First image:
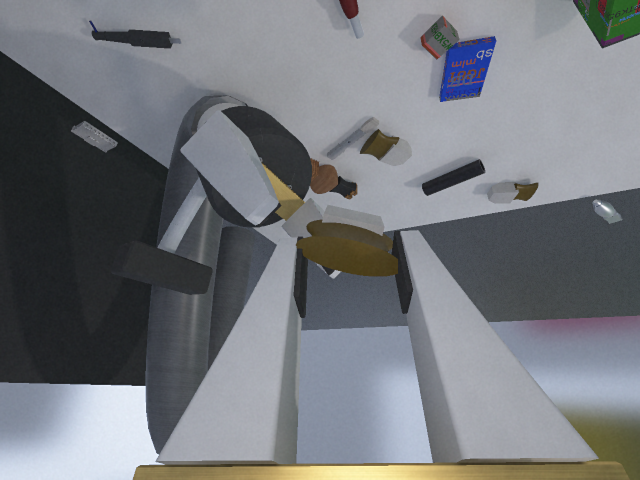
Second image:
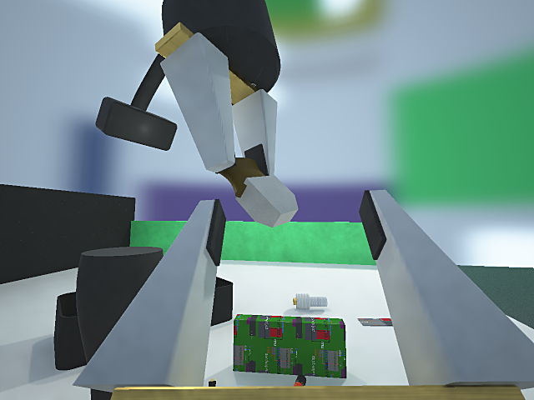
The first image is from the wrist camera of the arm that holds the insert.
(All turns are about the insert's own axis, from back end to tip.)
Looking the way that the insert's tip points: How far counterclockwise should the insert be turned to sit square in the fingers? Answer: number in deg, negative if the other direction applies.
16

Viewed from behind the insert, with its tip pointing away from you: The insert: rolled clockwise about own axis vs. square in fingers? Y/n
Yes

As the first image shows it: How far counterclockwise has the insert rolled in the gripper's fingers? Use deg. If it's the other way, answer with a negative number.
-16

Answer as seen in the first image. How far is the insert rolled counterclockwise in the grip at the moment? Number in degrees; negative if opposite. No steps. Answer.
-16
